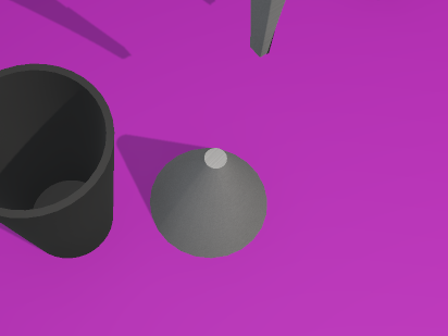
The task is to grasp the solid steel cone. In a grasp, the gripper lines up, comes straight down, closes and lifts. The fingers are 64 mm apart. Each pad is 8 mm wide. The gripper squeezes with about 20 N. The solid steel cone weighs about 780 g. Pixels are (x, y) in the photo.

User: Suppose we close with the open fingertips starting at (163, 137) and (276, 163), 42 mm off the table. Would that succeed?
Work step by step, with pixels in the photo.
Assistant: Way in: clear.
The fingers overlap it by 10 mm from their tips.
They meet a corner or a slope.
That's too steep for friction to hold.
Answer: No.
